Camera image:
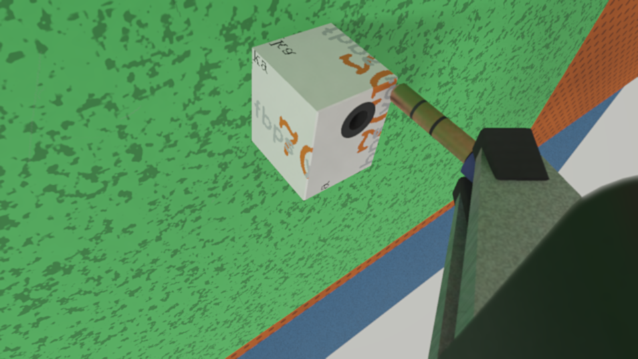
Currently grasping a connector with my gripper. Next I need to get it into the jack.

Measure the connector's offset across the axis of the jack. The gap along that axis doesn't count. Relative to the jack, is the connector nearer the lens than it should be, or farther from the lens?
Farther
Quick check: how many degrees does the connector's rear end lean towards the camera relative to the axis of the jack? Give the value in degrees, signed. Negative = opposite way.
0
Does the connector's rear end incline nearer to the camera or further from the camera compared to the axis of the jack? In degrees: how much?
0 degrees
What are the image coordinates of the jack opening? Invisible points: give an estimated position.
(358, 120)
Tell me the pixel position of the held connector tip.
(396, 90)
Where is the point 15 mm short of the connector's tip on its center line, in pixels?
(433, 122)
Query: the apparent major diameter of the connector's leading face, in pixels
16
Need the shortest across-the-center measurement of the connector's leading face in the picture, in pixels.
7
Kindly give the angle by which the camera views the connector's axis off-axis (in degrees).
62
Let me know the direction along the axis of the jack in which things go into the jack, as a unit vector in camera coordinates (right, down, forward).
[-0.60, -0.66, 0.46]
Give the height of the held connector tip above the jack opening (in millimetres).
2
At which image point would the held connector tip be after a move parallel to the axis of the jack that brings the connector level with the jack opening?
(392, 87)
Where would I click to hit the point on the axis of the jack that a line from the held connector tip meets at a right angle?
(362, 123)
